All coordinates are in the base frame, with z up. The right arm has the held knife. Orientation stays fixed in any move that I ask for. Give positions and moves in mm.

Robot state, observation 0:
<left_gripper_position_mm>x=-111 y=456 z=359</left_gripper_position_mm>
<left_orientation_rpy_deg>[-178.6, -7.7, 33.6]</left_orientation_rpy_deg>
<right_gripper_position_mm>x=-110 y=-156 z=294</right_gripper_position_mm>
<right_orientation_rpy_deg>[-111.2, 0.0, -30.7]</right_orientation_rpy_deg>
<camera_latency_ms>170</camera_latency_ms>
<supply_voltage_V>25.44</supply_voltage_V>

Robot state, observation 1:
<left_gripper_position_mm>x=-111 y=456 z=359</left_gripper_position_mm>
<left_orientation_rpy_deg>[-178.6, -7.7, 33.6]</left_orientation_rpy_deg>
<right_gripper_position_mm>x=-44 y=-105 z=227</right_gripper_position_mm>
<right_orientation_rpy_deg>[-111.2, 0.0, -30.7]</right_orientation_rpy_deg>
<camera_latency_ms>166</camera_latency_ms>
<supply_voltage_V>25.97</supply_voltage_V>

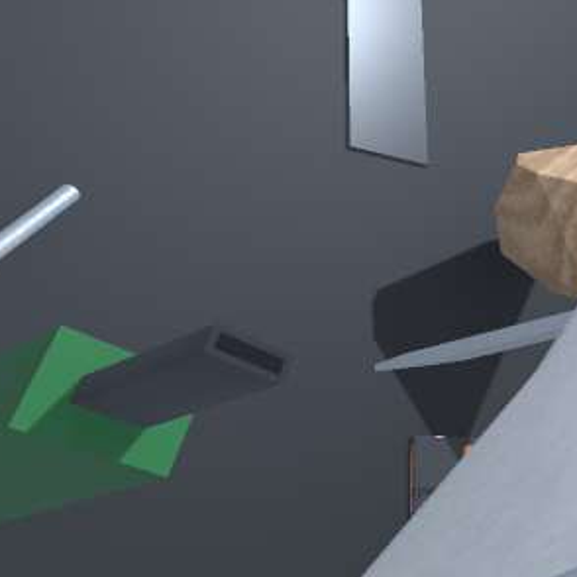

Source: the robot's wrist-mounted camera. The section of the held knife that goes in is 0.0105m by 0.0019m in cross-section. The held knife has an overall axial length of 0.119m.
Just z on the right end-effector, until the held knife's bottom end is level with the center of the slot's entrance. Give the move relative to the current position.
x=0 y=0 z=-23
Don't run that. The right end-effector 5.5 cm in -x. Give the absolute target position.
x=-99 y=-105 z=227
